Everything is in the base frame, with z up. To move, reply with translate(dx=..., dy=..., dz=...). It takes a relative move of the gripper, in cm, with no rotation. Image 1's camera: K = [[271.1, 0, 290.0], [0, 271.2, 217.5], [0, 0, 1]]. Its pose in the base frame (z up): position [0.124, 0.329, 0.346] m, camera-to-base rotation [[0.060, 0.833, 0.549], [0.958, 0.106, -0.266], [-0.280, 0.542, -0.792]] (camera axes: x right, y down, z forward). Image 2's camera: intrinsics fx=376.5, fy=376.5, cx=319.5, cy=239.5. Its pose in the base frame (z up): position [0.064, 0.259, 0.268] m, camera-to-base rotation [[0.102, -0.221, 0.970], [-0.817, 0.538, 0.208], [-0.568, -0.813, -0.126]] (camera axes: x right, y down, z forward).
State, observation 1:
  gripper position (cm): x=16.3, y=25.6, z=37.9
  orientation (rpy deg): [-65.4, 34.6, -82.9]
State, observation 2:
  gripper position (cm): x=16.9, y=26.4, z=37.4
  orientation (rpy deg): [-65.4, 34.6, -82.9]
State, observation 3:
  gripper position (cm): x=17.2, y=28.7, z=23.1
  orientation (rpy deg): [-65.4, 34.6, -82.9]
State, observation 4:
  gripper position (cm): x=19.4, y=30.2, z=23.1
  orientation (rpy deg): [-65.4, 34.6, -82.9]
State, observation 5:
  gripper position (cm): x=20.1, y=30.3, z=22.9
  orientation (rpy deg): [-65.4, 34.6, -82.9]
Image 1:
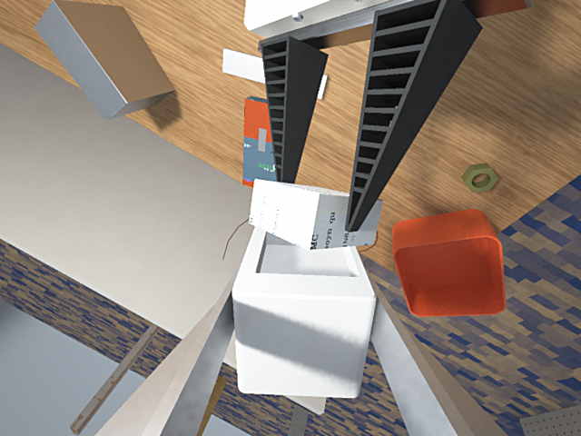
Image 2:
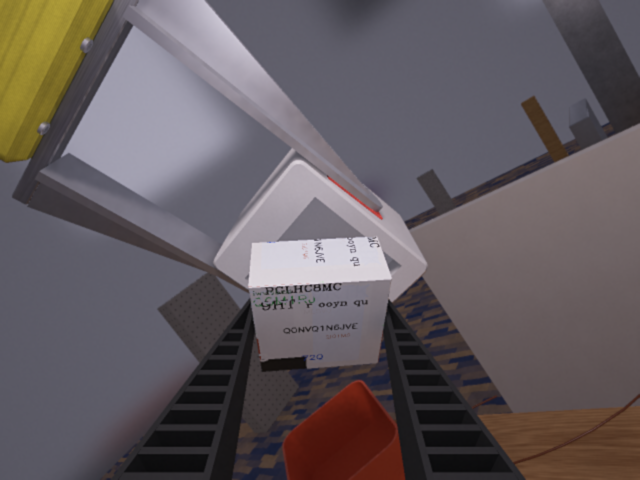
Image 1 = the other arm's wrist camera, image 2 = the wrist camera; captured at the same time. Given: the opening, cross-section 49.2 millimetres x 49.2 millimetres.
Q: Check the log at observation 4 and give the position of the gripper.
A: x=19.4, y=30.2, z=23.1
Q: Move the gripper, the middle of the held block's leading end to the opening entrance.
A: translate(dx=1.1, dy=-0.3, dz=0.1)
